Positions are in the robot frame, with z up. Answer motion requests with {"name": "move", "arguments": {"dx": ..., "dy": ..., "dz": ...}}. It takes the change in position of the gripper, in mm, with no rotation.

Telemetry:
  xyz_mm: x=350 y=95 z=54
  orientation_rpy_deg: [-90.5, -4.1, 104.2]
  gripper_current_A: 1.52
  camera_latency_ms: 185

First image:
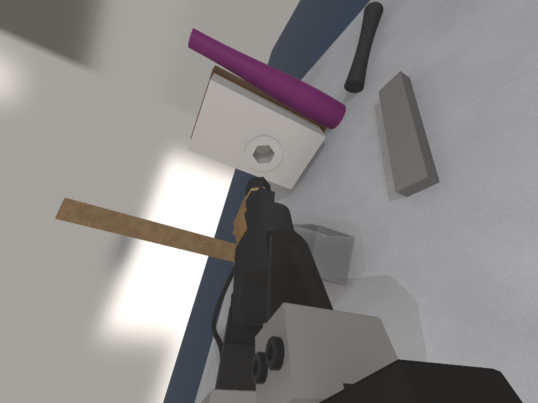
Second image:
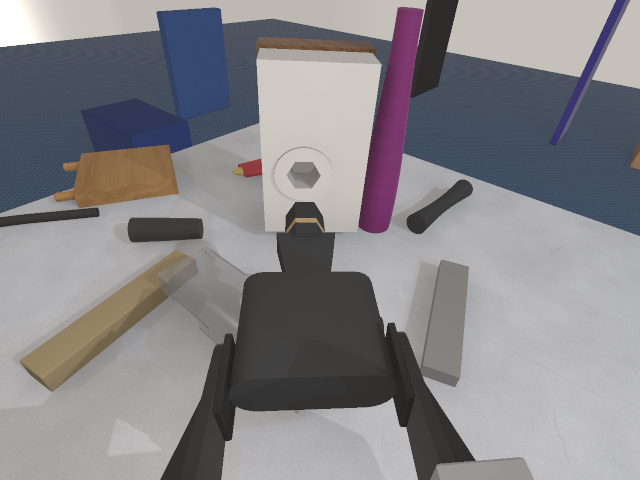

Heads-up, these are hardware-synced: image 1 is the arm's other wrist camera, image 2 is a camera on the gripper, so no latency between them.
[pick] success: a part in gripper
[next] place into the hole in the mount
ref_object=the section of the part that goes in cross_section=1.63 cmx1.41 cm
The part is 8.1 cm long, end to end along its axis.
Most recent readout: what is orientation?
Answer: [-90.5, -4.1, 104.2]

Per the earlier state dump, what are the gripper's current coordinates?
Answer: x=350 y=95 z=54

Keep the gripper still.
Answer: {"name": "move", "arguments": {"dx": 0, "dy": 0, "dz": 0}}
